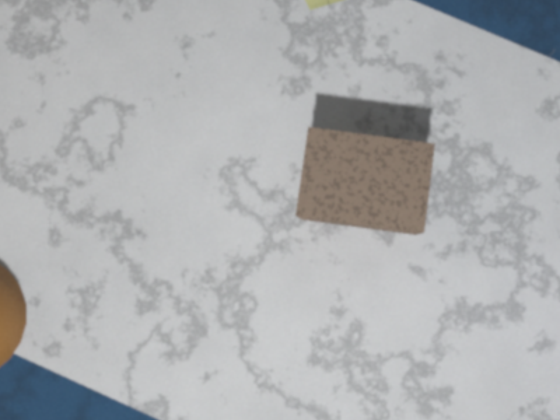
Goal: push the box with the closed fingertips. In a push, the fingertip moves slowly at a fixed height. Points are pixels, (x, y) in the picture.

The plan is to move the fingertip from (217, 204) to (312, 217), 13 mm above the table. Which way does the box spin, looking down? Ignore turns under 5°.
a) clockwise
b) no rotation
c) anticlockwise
c

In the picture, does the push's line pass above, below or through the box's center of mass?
Below it

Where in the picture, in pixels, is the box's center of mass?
(364, 183)
